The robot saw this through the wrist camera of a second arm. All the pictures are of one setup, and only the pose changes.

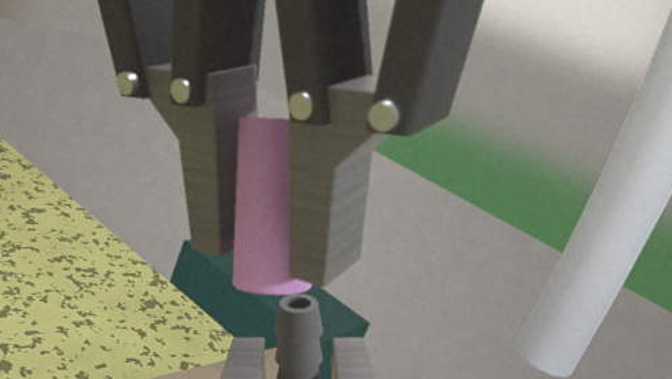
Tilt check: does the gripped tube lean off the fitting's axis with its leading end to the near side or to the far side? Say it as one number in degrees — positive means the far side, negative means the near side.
-14
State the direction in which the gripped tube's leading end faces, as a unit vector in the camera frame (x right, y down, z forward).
[-0.04, 1.00, 0.06]
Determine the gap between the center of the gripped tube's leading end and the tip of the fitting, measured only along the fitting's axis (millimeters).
9 mm

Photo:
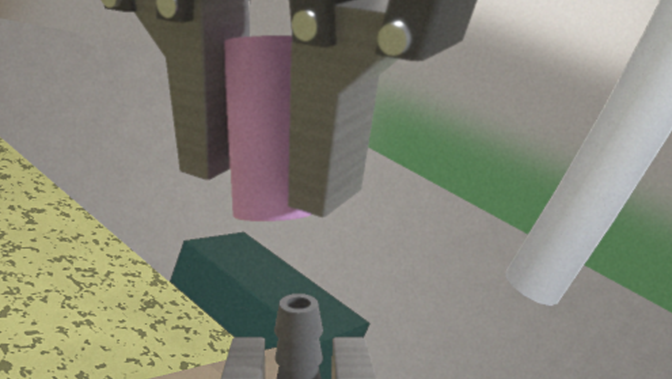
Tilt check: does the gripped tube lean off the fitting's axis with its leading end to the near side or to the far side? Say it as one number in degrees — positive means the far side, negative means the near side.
-12
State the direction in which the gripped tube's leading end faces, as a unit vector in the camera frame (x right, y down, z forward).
[0.04, 0.99, 0.10]
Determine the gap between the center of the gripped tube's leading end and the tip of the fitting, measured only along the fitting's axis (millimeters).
24 mm

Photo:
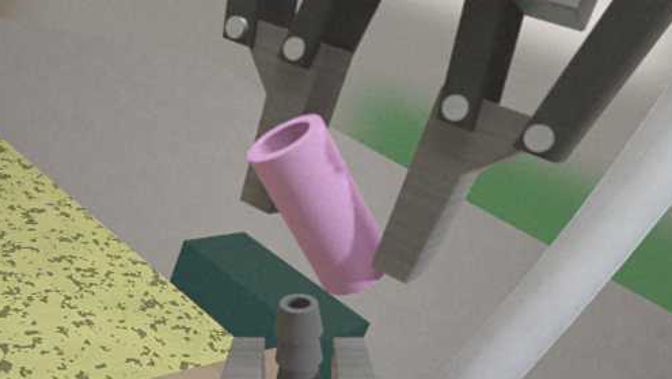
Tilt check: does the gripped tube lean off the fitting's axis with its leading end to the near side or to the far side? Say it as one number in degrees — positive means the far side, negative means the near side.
9
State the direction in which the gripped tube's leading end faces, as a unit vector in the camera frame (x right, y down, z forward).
[0.45, 0.81, 0.38]
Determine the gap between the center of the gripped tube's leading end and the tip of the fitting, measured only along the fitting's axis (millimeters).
10 mm
